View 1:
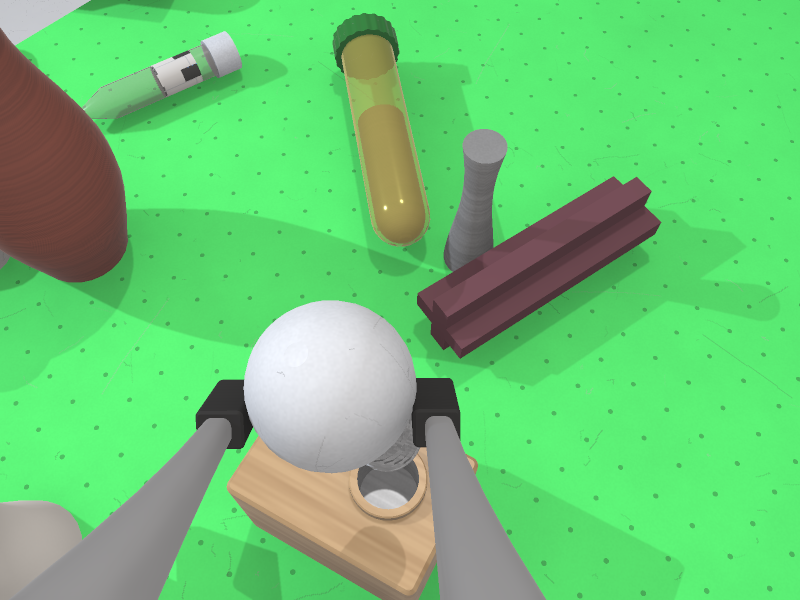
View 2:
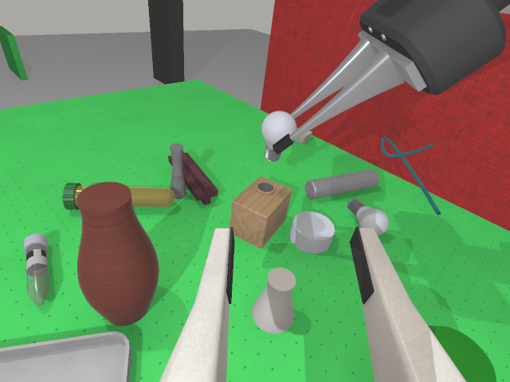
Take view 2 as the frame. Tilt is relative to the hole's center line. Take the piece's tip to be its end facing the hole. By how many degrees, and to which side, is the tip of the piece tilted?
4° to the left
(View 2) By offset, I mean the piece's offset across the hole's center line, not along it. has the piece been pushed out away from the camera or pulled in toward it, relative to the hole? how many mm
pushed out away from the camera, 1.0 mm
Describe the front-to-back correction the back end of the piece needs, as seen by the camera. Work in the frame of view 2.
Leaning away from the camera
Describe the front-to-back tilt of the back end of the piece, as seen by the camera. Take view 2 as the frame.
Leaning toward the camera
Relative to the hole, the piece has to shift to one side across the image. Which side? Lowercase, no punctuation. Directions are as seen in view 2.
left
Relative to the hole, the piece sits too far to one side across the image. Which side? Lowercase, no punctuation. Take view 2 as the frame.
right
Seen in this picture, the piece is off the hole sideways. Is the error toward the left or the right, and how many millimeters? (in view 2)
Toward the right, 1.0 mm
